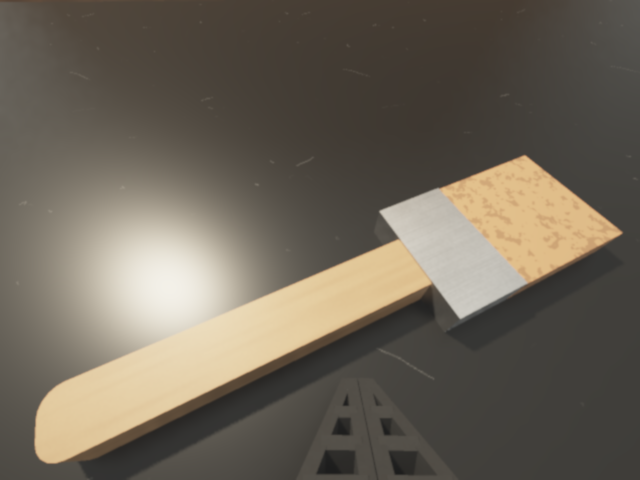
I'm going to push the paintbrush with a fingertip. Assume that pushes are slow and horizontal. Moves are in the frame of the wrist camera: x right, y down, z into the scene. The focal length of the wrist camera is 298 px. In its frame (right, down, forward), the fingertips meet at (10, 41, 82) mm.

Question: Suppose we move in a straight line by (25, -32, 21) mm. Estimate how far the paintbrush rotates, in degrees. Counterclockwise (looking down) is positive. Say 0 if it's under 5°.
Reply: 0

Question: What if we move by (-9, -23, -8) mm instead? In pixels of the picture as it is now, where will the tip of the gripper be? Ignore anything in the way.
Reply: (324, 312)
